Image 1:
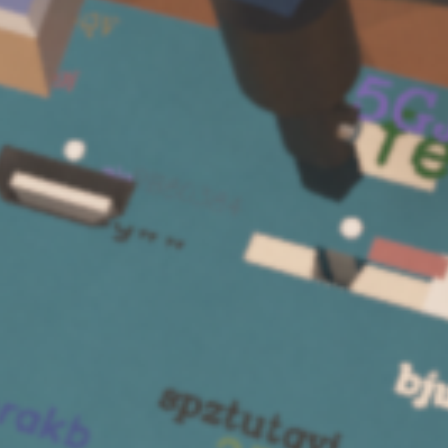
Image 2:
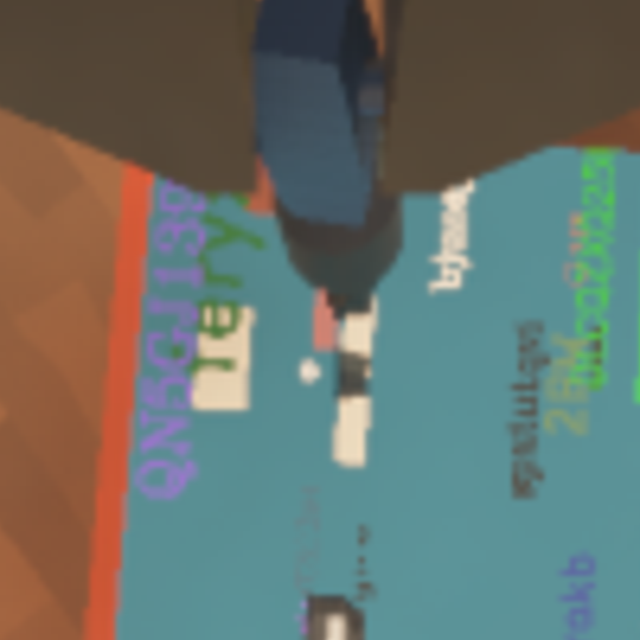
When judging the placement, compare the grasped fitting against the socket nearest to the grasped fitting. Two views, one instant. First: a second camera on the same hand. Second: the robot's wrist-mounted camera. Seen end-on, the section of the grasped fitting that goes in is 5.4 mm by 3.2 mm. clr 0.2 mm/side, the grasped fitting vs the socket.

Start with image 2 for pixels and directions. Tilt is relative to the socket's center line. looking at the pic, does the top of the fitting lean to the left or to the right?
left
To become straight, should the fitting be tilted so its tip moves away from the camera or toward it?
It should be tilted so its tip moves toward the camera.
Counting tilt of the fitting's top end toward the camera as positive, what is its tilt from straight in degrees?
3°
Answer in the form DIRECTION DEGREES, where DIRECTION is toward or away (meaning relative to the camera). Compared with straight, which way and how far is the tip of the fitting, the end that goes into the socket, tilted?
away 3
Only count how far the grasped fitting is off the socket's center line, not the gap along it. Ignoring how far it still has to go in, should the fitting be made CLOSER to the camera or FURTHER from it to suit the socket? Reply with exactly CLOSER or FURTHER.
CLOSER
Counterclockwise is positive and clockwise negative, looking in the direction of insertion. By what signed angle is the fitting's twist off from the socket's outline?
-7°
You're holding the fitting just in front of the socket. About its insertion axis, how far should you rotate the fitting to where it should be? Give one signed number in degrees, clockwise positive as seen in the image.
-7°
